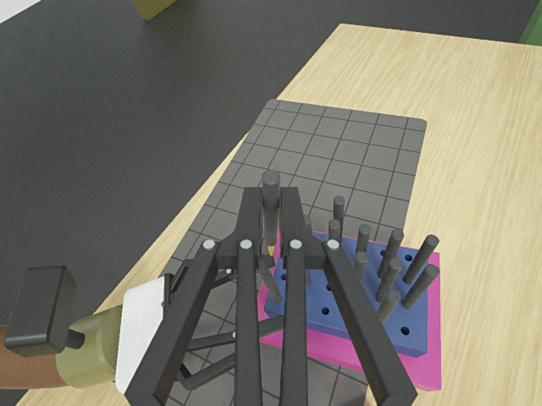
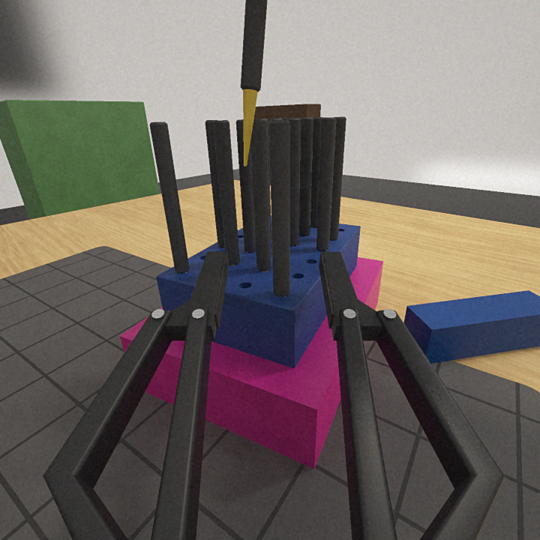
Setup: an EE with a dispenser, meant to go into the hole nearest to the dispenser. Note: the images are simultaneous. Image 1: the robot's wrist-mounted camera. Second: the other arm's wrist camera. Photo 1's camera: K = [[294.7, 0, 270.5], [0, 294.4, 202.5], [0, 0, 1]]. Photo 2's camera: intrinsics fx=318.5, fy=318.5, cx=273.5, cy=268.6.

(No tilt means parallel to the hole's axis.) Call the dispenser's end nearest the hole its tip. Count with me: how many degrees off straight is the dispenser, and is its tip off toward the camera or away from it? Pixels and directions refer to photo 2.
8 degrees, toward the camera.
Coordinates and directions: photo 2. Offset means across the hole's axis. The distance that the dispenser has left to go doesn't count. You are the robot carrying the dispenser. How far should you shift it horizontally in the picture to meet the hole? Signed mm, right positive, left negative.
-4 mm
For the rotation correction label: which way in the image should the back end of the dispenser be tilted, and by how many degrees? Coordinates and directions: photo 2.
Left, 8°
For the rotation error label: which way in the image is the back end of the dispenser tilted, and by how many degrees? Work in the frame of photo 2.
Right, 8°
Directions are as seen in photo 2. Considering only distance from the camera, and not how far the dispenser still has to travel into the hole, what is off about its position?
It is too close to the camera
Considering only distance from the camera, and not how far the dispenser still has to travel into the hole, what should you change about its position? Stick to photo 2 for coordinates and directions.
Move it farther from the camera
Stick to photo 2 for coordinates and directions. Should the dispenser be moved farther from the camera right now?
Yes
